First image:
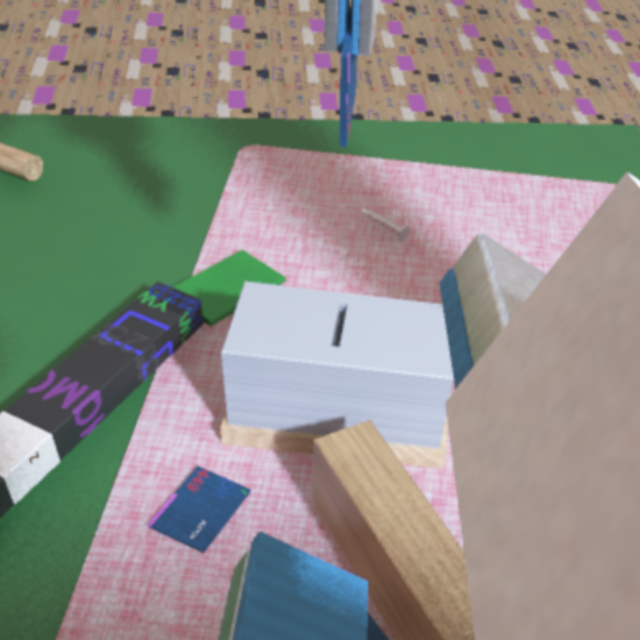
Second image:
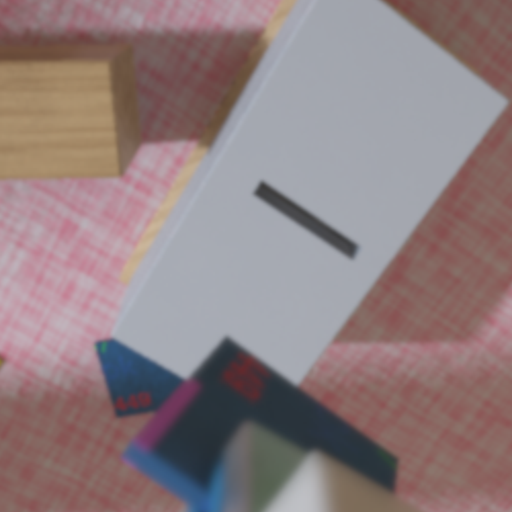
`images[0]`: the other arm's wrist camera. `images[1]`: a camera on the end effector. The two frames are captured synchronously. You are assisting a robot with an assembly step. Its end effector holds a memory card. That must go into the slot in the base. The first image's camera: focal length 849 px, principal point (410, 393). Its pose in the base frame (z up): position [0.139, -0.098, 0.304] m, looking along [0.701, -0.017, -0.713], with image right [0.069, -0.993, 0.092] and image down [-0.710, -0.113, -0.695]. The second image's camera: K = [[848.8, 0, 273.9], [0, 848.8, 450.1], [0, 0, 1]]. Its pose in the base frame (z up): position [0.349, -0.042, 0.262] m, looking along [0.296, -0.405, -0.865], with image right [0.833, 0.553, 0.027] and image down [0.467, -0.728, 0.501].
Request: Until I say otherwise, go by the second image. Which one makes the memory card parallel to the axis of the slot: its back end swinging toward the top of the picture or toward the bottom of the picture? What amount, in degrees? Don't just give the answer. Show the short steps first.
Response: Leading end at (308, 403)
10 mm back along its center line: (294, 435)
If it were straight, that would be at (314, 447)
The difference has a component of 10.8 px toward the top of the picture
At about 8.46 px/mm, that's 10.8 / 8.46 = 1.3 mm
Its back end leans asin(1.3 / 10) = 7° that way, so its leading end points toward the bottom of the picture
So: down, 7 deg
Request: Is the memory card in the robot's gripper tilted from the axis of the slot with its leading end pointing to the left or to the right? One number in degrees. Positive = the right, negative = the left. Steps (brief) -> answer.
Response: Leading end at (308, 403)
10 mm back along its center line: (294, 435)
If it were straight, that would be at (314, 447)
The difference has a component of 19.8 px to the left
At about 9.7 px/mm, that's 19.8 / 9.7 = 2.0 mm
Its back end leans asin(2.0 / 10) = 12° that way, so its leading end points to the right
So: 12
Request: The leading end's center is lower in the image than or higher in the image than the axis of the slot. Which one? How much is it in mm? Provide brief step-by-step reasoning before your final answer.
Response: Leading end at (308, 403), slot at (308, 221)
Gap along the axis ≈ 88.6 mm
Pushed straight in, it lands at (281, 206)
Its miss has a component of 15.0 px toward the top of the picture
Scale that way ≈ 4.91 px/mm
Offset = 15.0 / 4.91 = 3.1 mm
So: higher, 3.1 mm
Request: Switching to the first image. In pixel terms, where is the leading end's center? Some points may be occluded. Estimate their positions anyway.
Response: (348, 119)
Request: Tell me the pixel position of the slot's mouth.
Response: (339, 324)
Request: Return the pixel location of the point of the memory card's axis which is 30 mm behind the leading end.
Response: (349, 33)
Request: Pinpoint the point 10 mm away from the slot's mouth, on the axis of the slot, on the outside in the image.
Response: (340, 304)
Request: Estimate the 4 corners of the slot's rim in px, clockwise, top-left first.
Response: (339, 303), (348, 304), (339, 347), (330, 346)
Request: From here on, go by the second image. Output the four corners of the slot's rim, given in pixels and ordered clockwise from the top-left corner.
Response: (261, 179), (362, 247), (353, 260), (252, 194)
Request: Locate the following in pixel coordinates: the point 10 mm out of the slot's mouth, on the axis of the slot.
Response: (311, 235)
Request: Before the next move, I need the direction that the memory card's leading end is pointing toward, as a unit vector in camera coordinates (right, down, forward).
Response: [0.18, -0.38, 0.91]
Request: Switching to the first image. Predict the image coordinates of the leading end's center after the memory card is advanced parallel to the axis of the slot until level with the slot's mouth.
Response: (338, 335)
